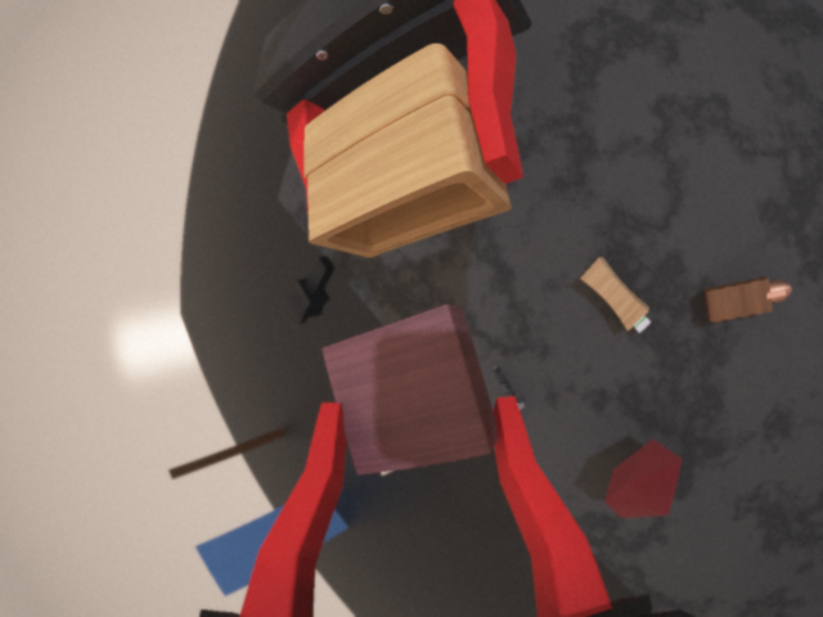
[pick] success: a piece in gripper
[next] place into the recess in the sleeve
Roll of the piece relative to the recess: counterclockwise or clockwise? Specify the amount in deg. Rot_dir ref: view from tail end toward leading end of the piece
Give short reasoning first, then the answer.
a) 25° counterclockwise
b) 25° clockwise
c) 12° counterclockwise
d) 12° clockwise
Across its leading end, its midline runs from [335, 347] to [456, 306]
Matched to the recess, that would run from [344, 347] to [450, 305]
So it's rolled about 12° clockwise
=> d
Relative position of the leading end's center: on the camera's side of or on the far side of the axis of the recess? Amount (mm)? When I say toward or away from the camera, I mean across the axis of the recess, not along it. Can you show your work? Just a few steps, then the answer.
Leading end at [391, 328], recess at [407, 223]
Gap along the axis ≈ 31.7 mm
Pushed straight in, it lands at [381, 240]
Its miss has a component of 13.9 px away from the camera
Scale that way ≈ 1.08 px/mm
Offset = 13.9 / 1.08 = 12.9 mm
=> Far side, 12.9 mm
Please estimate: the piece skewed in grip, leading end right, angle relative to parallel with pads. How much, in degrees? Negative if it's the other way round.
-14
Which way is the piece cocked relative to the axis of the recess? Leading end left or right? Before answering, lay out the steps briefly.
Leading end at [391, 328]
30 mm back along its center line: [415, 414]
If it were straight, that would be at [401, 416]
The difference has a component of 13.9 px right
At about 3.0 px/mm, that's 13.9 / 3.0 = 4.6 mm
Its tail end leans asin(4.6 / 30) = 9° that way, so its leading end points left
=> Left
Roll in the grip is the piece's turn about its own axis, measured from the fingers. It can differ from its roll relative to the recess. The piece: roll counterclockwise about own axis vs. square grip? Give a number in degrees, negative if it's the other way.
22
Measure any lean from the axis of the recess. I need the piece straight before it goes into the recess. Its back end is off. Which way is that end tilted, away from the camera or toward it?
Toward the camera.
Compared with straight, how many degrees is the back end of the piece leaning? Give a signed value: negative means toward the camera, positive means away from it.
-2°
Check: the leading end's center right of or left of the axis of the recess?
Left
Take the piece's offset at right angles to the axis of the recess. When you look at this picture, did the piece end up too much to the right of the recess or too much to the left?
left
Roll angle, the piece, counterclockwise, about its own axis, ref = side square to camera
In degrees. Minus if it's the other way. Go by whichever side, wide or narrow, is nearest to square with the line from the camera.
24
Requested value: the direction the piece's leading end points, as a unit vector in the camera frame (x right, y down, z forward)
[-0.27, -0.94, 0.18]
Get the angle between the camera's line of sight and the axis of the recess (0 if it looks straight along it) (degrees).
67°
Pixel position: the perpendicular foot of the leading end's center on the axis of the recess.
[419, 321]
